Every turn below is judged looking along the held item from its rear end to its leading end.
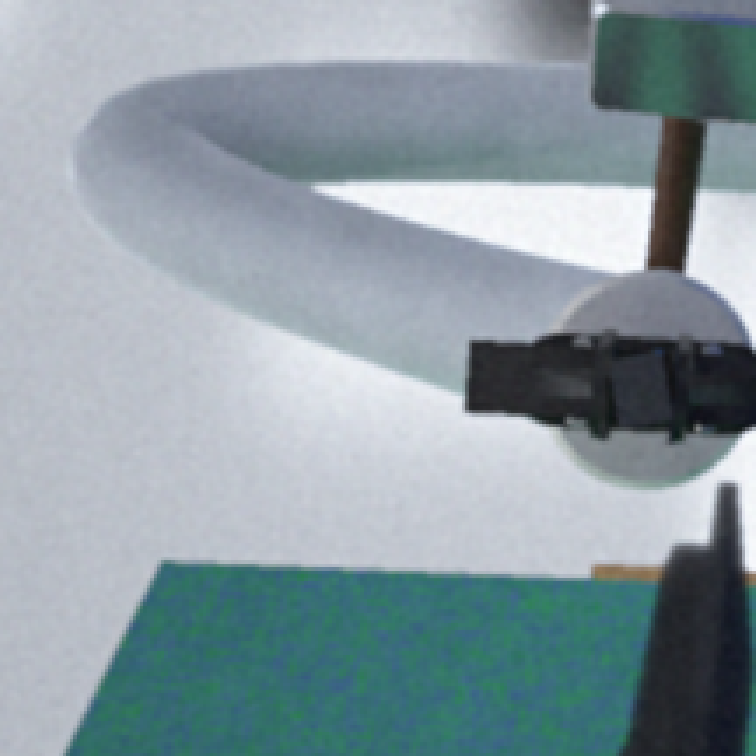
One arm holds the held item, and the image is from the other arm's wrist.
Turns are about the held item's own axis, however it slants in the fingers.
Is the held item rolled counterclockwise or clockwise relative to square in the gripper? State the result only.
Clockwise

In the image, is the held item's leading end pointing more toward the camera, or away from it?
Toward

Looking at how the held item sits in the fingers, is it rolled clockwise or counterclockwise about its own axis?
Clockwise
